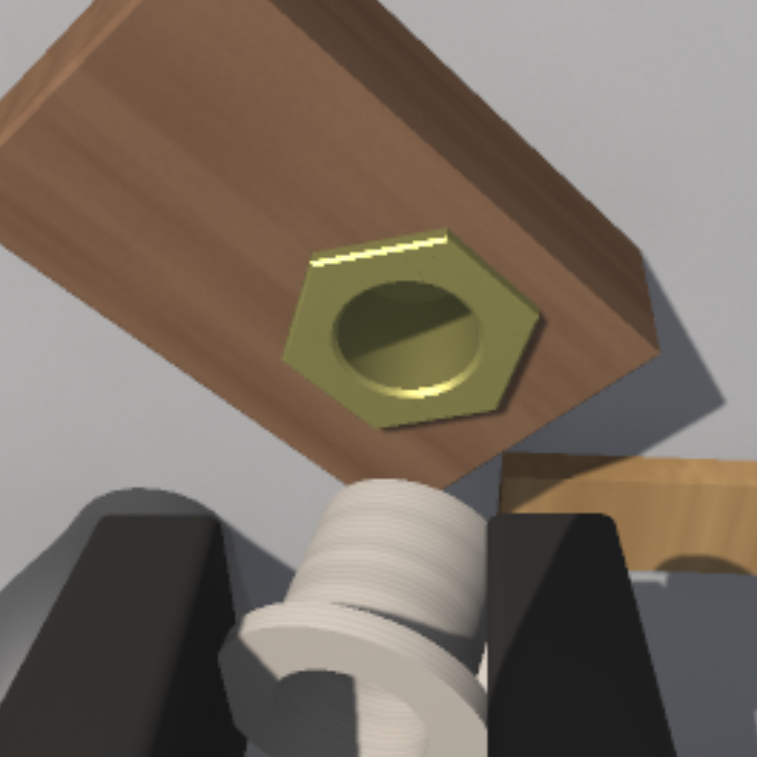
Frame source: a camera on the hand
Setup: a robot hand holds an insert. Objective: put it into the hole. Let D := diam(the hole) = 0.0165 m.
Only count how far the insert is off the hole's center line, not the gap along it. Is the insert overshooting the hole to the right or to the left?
right
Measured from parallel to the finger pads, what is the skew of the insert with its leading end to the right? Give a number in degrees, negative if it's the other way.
14
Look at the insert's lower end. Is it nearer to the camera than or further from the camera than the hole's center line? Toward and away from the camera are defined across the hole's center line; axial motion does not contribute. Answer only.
Nearer
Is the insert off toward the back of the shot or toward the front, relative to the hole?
Toward the front
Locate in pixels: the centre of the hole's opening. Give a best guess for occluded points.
(408, 341)
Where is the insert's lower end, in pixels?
(413, 546)
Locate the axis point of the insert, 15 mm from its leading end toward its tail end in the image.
(354, 709)
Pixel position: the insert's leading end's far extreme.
(410, 604)
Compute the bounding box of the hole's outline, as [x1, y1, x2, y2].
[337, 285, 479, 393]
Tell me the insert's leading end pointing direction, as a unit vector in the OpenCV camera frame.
[0.28, -0.60, 0.75]
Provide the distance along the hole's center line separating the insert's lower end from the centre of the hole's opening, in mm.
41.2 mm
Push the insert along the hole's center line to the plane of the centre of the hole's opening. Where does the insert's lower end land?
(425, 241)
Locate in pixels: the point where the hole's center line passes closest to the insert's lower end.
(391, 651)
